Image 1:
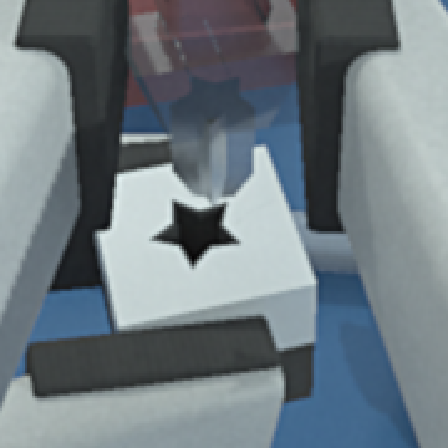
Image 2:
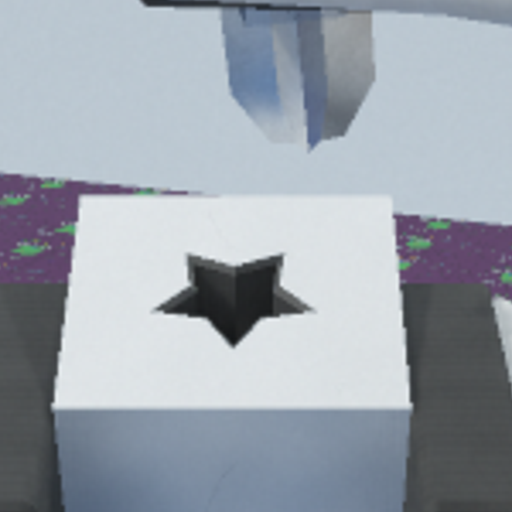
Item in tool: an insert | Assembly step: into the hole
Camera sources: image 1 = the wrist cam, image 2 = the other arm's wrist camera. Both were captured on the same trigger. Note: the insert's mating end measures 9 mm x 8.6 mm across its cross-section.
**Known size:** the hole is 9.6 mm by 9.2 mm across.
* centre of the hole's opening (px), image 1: (196, 230)
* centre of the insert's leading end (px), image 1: (213, 191)
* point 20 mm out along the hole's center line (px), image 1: (189, 113)
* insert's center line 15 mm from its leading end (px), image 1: (213, 85)
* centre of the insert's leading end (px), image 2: (307, 133)
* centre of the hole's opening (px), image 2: (234, 294)
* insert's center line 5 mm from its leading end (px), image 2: (300, 63)
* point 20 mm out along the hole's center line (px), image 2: (230, 31)
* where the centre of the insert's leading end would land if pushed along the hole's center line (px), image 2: (304, 282)
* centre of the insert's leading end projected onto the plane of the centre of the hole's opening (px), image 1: (216, 258)
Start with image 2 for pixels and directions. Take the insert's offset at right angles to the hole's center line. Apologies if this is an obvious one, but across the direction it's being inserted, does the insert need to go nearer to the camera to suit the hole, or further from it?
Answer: nearer
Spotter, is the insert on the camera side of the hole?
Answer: No
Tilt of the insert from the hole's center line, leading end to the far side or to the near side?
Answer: near side
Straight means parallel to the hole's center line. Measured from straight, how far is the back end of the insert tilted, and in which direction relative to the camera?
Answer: 3°, away from the camera
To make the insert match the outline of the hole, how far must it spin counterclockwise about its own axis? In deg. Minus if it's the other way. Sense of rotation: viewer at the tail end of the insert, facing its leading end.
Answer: -1
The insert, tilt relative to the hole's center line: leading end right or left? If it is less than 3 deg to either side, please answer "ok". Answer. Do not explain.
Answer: right
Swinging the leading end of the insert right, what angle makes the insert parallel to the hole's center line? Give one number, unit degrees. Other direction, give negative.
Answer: -6
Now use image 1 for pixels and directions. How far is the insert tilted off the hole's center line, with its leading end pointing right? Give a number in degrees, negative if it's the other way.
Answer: -2
